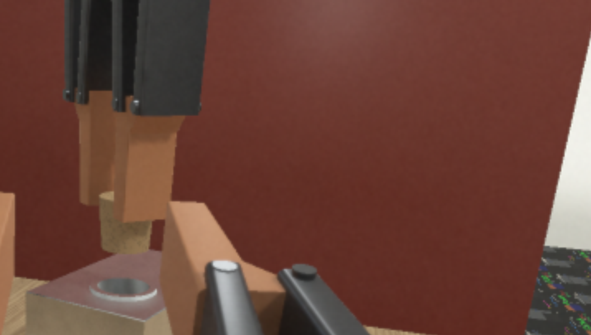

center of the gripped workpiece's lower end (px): (125, 247)
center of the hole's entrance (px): (123, 285)
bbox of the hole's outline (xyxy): [97, 277, 149, 294]
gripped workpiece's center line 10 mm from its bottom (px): (126, 226)
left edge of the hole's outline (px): (97, 284)
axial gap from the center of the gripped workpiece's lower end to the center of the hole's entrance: 17.9 mm
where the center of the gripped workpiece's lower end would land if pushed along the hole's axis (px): (123, 285)
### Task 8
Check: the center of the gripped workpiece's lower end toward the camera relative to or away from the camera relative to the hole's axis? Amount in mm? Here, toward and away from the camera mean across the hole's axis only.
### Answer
Unclear from this view: somewhere between 6.0 mm toward and 4.0 mm away. A closer look or another angle would help.
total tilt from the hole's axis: 0°
